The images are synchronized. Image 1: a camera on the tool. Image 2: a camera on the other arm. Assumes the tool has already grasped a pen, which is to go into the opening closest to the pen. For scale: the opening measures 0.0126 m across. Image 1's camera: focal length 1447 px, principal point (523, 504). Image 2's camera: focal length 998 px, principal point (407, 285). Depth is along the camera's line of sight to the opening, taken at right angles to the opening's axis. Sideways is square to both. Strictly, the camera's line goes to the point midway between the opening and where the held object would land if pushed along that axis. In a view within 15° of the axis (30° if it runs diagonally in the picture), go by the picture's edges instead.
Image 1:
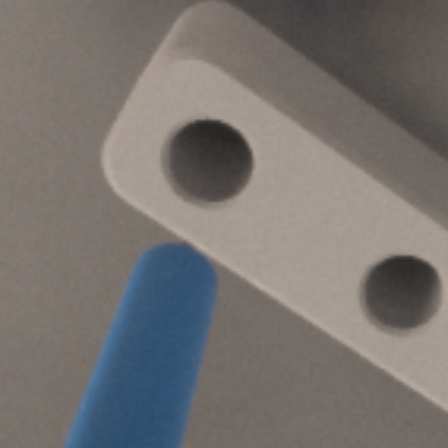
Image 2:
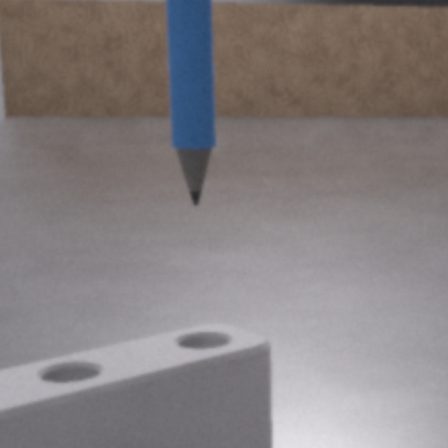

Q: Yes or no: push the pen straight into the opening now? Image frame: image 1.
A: Yes. It's lined up and straight, so push it straight in.
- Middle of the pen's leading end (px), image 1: (187, 244)
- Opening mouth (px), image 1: (210, 162)
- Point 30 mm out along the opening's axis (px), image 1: (190, 228)
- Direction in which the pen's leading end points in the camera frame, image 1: [-0.10, -0.49, 0.87]
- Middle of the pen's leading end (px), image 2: (195, 204)
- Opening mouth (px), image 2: (203, 340)
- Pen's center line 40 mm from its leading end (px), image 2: (189, 34)
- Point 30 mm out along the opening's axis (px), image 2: (199, 222)
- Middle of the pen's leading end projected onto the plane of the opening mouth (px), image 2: (200, 339)
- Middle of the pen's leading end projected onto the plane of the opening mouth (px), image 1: (210, 168)
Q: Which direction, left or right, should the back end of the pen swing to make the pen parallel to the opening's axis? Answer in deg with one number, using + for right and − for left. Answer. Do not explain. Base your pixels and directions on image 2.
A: 0.0
